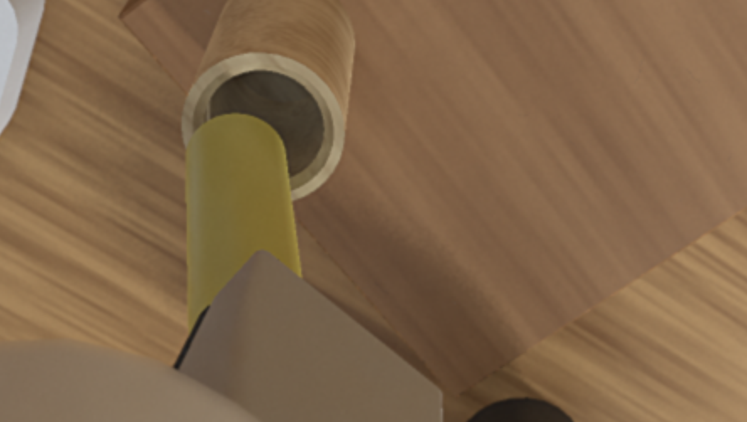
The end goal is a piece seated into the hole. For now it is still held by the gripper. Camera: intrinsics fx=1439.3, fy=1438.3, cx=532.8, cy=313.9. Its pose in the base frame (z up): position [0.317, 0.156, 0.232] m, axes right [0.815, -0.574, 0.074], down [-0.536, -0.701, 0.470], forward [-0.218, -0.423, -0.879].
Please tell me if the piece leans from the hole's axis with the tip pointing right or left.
left
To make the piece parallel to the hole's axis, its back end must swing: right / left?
left
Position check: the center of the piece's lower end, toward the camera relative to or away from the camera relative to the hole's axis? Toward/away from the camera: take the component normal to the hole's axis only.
away
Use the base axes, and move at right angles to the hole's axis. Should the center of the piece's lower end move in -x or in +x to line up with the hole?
+x
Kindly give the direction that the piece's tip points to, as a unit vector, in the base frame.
[-0.04, 0.17, -0.99]
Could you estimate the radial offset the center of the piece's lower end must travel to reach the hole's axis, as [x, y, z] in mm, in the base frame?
[4.7, 0.1, 0.0]
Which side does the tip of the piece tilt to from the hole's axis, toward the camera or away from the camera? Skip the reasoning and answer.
toward
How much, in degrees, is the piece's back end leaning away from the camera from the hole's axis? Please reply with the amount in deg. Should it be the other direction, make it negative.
4
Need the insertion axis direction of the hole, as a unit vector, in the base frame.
[0.00, 0.00, -1.00]
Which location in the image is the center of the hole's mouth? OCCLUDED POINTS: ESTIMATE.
(263,130)
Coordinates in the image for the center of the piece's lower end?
(235,153)
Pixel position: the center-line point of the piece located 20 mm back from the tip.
(241,231)
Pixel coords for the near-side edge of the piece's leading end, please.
(245,118)
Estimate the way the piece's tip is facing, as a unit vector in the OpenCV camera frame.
[-0.20, -0.56, 0.80]
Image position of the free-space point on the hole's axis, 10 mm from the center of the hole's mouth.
(256,159)
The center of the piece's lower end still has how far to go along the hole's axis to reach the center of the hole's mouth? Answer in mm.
1.1 mm
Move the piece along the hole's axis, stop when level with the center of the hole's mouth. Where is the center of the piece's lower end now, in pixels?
(236,150)
